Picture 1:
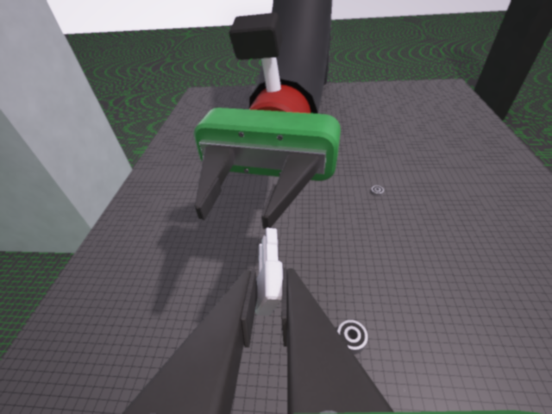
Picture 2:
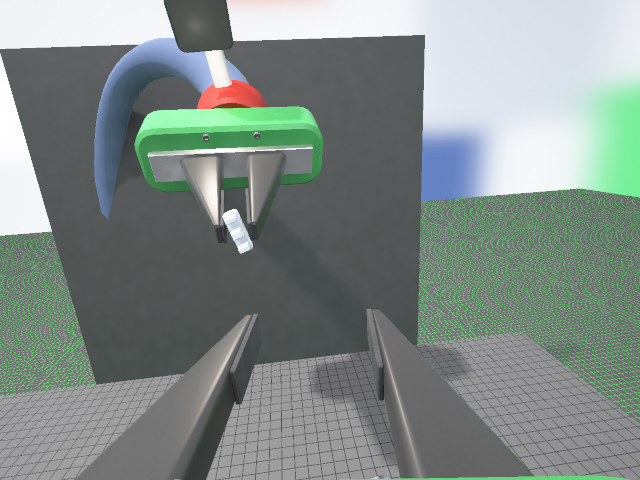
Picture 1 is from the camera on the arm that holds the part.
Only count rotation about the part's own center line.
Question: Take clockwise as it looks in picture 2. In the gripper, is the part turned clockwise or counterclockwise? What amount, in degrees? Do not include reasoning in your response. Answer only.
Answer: counterclockwise, 19°
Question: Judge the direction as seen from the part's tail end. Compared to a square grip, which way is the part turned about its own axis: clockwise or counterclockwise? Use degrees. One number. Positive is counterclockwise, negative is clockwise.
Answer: -19
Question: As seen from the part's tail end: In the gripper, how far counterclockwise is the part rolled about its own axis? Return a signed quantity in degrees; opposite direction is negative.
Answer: -19
